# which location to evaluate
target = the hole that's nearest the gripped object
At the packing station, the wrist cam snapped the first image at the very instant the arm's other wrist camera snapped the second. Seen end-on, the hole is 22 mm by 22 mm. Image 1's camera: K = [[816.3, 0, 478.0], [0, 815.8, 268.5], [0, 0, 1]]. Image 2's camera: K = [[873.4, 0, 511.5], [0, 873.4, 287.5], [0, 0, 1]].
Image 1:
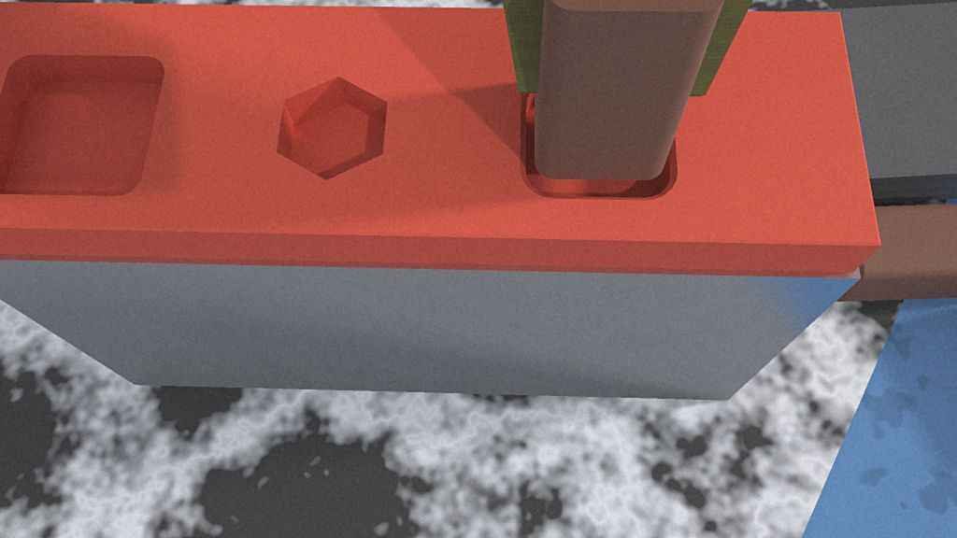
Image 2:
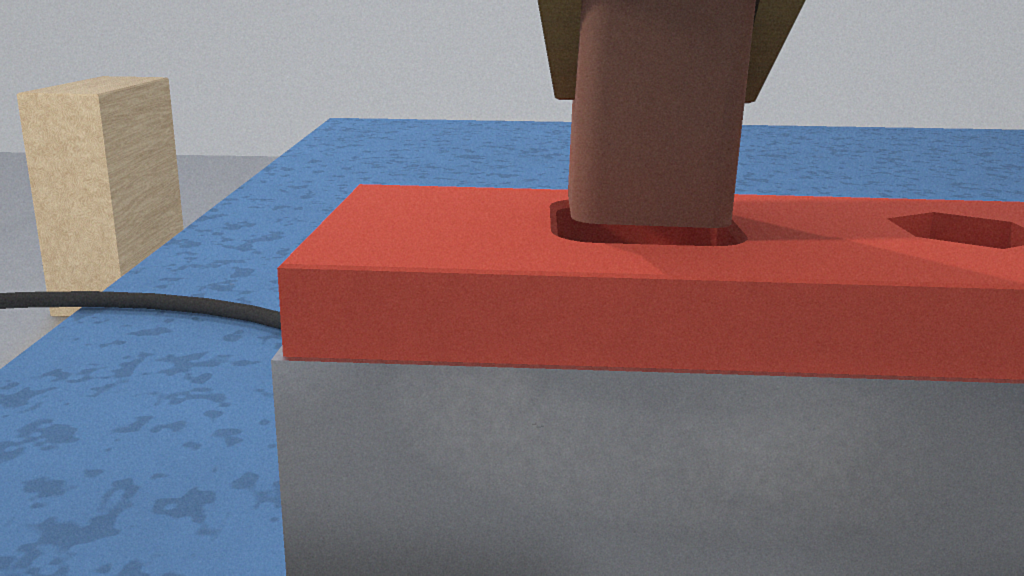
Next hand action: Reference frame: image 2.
It's lined up and straight, so push it straight in.
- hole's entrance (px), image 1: (597, 131)
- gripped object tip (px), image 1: (597, 124)
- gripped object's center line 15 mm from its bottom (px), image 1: (609, 63)
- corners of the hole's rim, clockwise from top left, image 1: (526, 71), (664, 73), (673, 195), (525, 192)
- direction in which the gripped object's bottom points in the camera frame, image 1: [0.03, 0.39, 0.92]
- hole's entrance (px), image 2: (642, 220)
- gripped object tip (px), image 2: (644, 207)
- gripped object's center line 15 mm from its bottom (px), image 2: (653, 88)
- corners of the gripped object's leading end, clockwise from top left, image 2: (567, 189), (706, 194), (736, 228), (572, 223)
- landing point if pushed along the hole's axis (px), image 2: (643, 220)
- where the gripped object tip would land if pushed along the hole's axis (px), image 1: (596, 130)
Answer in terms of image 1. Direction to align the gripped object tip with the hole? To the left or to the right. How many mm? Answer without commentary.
0.2 mm right
